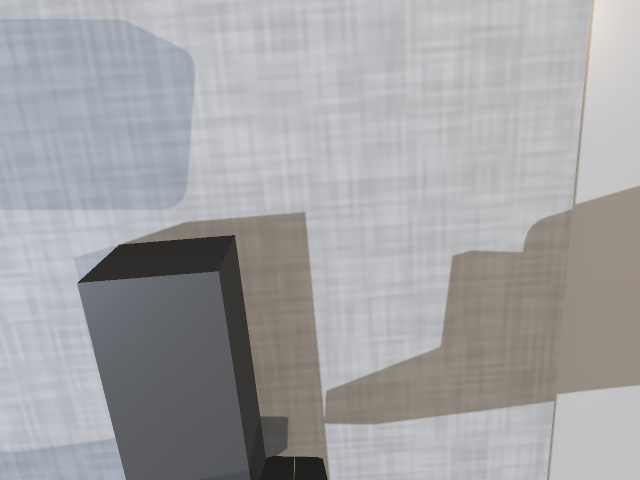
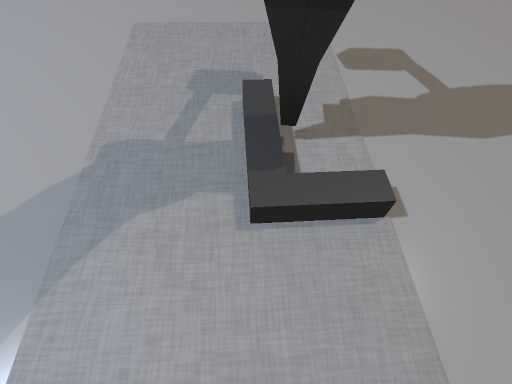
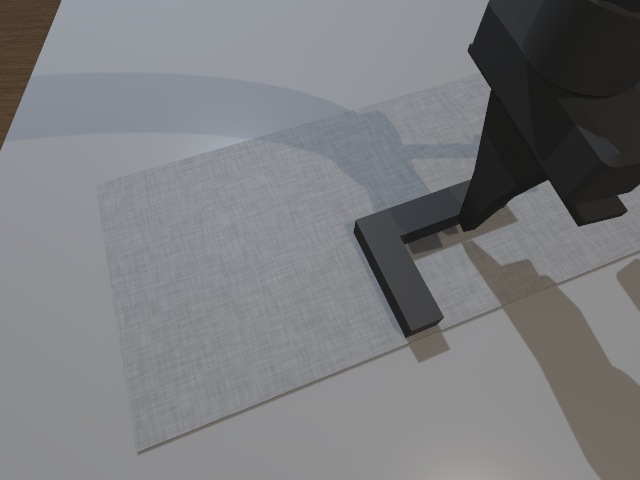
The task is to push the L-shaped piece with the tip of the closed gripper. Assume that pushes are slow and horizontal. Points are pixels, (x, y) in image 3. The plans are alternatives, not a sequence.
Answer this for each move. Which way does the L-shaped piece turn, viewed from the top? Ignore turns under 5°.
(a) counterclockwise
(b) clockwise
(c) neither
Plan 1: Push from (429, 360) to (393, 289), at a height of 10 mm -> b
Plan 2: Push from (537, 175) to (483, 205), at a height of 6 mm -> c
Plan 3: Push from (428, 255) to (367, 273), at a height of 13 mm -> b
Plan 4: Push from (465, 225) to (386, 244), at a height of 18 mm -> c
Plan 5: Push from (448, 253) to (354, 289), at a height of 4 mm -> b
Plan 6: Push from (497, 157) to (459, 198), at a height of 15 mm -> b
